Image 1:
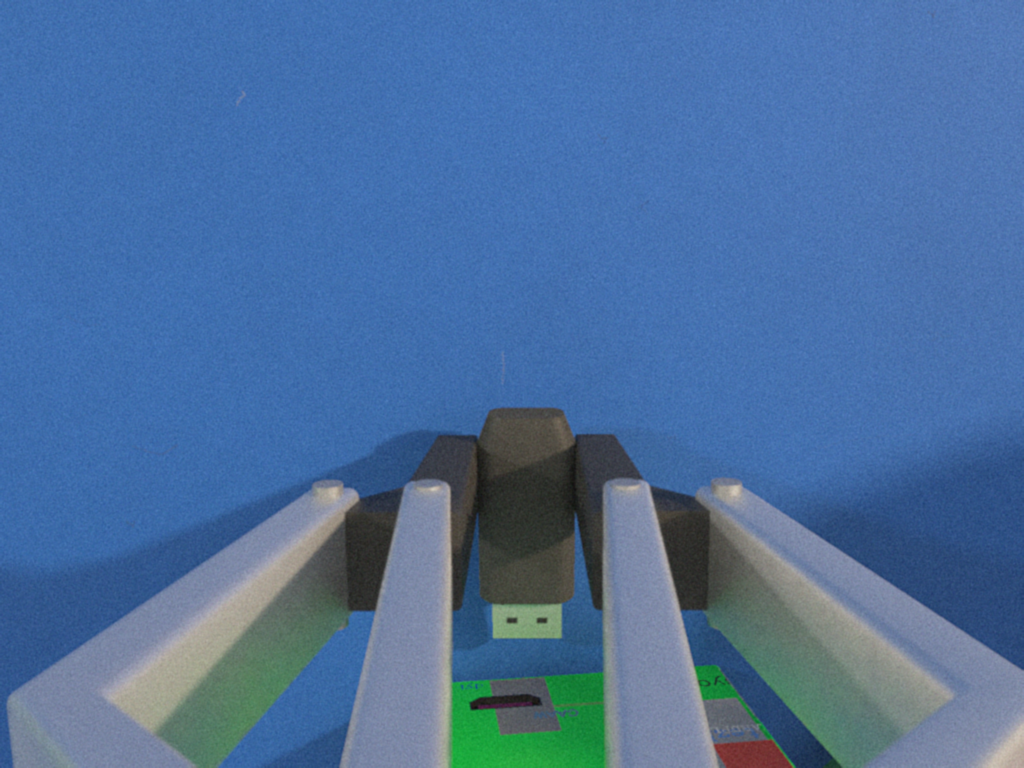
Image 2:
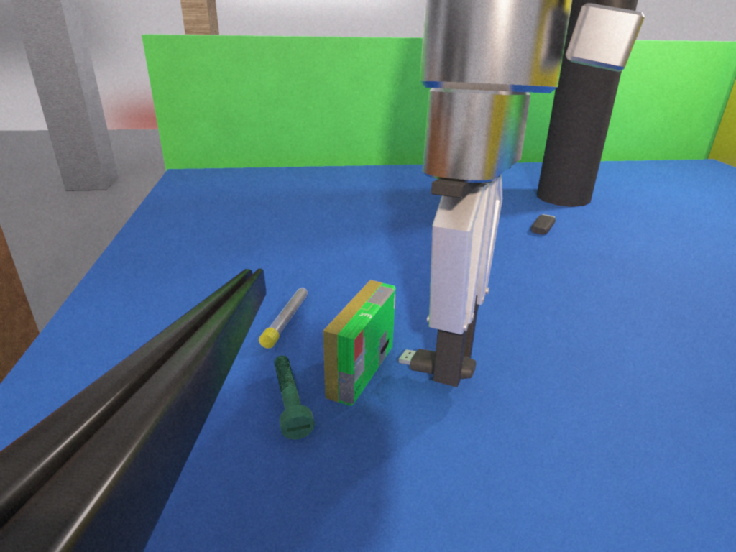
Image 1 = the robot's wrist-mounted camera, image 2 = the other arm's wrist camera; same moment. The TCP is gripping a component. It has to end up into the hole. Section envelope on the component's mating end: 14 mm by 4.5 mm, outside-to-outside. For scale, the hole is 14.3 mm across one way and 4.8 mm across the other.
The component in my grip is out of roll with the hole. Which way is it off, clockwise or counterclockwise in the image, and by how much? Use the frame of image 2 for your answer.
Clockwise, by 7°.

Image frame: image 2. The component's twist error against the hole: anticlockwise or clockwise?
The twist error is clockwise.

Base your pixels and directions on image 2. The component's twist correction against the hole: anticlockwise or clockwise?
The twist correction is anticlockwise.

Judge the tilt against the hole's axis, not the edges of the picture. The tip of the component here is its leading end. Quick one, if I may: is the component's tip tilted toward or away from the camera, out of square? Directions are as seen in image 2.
Away

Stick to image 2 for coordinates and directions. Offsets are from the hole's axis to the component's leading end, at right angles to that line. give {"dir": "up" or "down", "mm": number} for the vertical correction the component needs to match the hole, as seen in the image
{"dir": "up", "mm": 3.2}

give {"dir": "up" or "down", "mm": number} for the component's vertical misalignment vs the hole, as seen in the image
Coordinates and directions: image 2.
{"dir": "down", "mm": 3.2}

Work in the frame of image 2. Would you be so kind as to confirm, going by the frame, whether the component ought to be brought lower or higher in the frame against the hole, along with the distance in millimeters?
Higher, 3.2 mm

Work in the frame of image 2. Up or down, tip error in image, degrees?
Down 6°

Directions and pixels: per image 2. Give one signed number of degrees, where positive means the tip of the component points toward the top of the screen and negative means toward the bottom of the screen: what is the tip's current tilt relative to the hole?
-6

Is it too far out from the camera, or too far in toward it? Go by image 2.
Too far in toward the camera, 3.6 mm.
